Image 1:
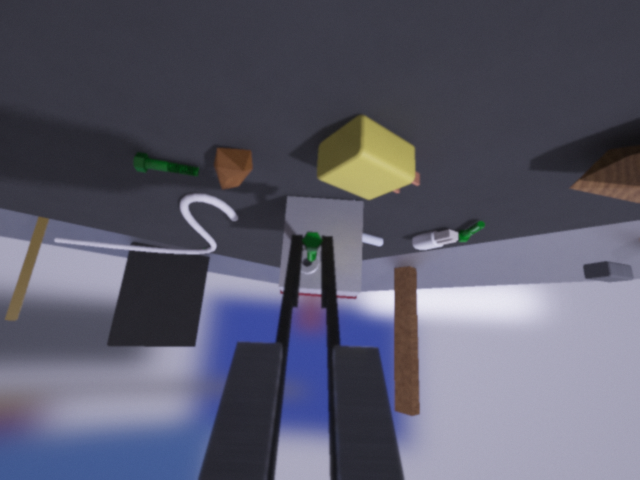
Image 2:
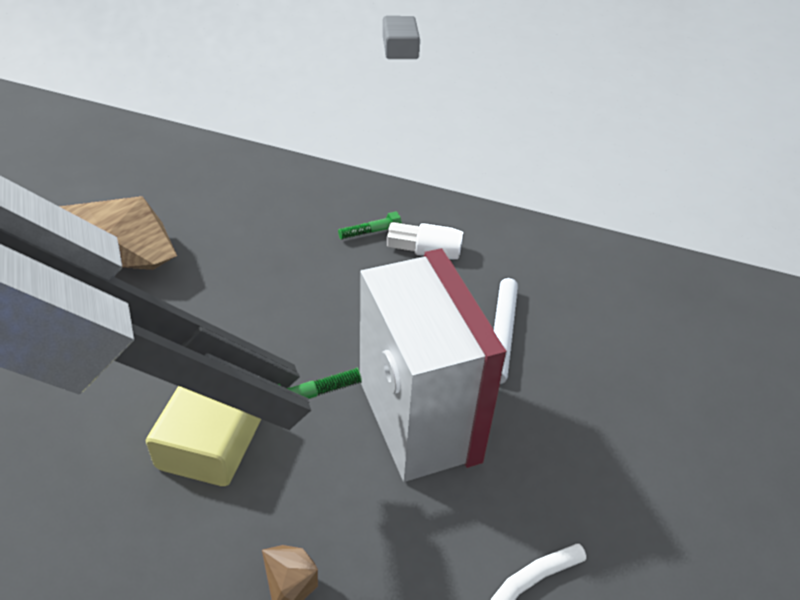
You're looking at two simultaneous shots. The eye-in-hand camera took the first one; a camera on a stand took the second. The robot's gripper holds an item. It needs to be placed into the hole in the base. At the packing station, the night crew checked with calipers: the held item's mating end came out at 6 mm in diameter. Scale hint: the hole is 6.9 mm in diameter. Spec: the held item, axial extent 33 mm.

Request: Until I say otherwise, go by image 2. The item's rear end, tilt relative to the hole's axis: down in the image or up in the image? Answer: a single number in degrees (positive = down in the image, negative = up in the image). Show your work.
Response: Leading end at (359, 375)
20 mm back along its center line: (305, 391)
If it were straight, that would be at (304, 389)
The difference has a component of 2.4 px down in the image
At about 2.89 px/mm, that's 2.4 / 2.89 = 0.8 mm
Its rear end leans asin(0.8 / 20) = 2° that way, so its leading end points up in the image
Answer: +2

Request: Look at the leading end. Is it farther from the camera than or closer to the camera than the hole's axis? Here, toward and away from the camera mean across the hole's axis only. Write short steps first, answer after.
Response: Leading end at (359, 375), hole at (387, 372)
Gap along the axis ≈ 9.5 mm
Pushed straight in, it lands at (384, 368)
Its miss has a component of 1.8 px farther from the camera
Scale that way ≈ 0.68 px/mm
Offset = 1.8 / 0.68 = 2.6 mm
Answer: farther

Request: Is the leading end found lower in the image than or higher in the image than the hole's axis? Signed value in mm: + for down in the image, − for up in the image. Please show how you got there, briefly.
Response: Leading end at (359, 375), hole at (387, 372)
Gap along the axis ≈ 9.5 mm
Pushed straight in, it lands at (384, 368)
Its miss has a component of 4.5 px up in the image
Scale that way ≈ 2.82 px/mm
Offset = 4.5 / 2.82 = 1.6 mm
Answer: -1.6
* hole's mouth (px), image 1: (307, 261)
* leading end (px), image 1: (311, 257)
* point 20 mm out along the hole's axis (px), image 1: (307, 254)
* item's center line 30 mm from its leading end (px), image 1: (312, 241)
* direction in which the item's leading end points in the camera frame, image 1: [0.00, 0.31, 0.95]
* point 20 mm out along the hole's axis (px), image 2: (333, 386)
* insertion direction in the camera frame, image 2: [0.94, -0.22, 0.28]
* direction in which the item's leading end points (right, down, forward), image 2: [0.93, -0.26, 0.25]
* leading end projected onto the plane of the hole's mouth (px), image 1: (311, 260)

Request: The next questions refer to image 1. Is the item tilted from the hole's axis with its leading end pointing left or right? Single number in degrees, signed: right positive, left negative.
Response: 0
